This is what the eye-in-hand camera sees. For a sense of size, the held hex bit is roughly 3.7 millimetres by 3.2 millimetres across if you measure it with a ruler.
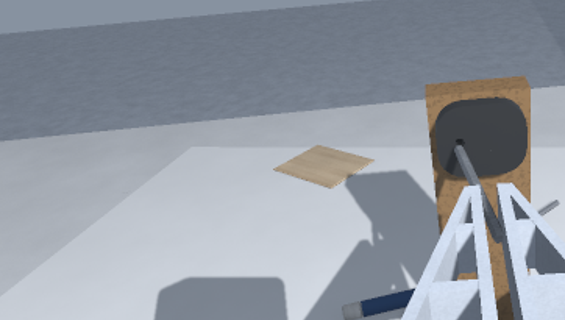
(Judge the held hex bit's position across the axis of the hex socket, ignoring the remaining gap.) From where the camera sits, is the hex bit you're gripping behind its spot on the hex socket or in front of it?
Behind
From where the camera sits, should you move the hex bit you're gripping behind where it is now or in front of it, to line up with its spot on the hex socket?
In front
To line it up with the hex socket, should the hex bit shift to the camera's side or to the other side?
the camera's side
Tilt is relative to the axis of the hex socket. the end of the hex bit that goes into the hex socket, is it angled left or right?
left
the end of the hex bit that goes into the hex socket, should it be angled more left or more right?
right
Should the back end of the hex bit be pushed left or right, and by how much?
Left, 8°
